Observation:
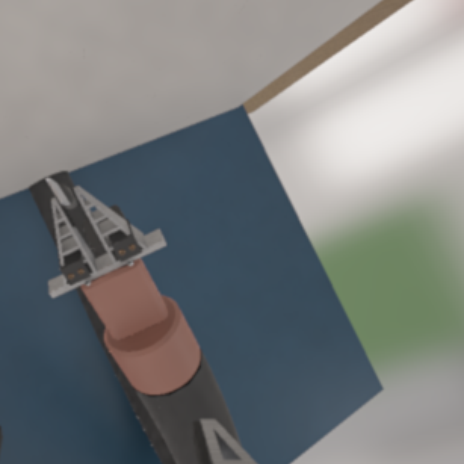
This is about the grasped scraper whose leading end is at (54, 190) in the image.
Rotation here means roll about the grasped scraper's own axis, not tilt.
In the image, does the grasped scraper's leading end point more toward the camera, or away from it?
Toward
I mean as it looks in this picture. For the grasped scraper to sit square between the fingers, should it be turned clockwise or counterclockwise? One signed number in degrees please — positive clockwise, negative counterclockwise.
6.6
